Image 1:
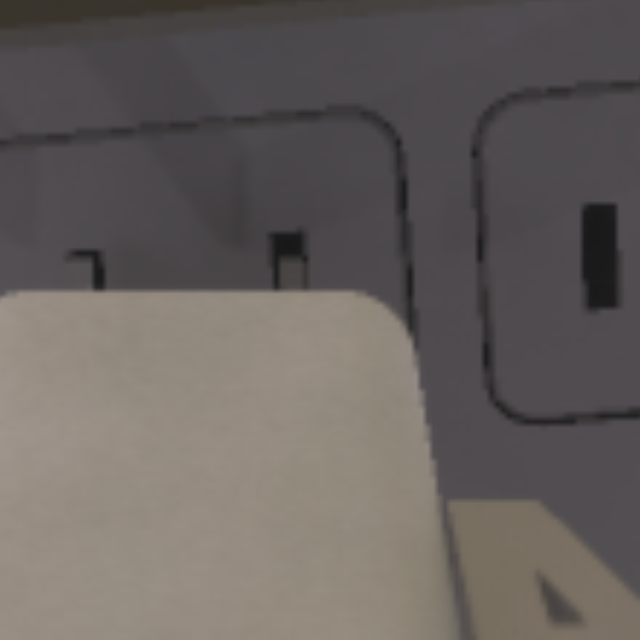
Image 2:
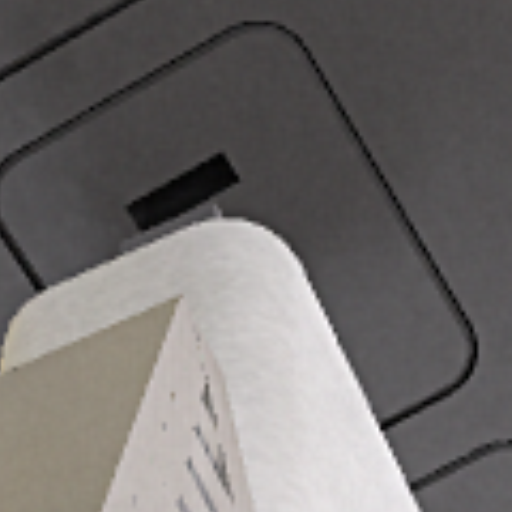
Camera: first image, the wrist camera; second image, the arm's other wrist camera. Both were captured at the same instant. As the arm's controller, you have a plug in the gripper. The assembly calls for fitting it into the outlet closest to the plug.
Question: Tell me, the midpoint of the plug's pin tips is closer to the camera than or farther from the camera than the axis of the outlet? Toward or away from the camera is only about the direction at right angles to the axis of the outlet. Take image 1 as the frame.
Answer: closer

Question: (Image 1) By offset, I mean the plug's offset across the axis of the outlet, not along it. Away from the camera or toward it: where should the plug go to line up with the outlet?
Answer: Away from it

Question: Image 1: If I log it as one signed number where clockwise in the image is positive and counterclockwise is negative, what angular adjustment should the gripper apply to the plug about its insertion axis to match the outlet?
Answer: -6°

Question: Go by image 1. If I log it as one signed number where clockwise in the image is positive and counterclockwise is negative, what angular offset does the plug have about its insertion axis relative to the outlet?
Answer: 6°

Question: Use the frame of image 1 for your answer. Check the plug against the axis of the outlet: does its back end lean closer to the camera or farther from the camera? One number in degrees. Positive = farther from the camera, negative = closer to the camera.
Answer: 0

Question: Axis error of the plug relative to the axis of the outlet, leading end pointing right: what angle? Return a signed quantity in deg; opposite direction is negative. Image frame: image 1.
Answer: 0
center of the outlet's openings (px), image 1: [190, 294]
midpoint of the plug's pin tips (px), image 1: [186, 304]
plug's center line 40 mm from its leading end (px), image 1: [186, 609]
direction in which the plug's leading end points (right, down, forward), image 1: [0.00, -0.48, 0.88]
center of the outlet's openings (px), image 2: [234, 277]
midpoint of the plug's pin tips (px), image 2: [217, 319]
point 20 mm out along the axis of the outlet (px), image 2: [236, 405]
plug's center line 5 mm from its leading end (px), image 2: [217, 350]
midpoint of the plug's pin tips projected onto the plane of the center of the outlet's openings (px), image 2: [217, 289]
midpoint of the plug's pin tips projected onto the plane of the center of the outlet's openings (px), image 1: [186, 273]

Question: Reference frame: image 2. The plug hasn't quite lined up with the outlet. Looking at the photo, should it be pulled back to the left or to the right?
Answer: It should be pulled back to the right.

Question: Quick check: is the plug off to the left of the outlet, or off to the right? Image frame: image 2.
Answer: It's off to the left.

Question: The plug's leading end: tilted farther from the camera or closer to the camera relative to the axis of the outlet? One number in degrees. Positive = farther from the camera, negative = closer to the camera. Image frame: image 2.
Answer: 0
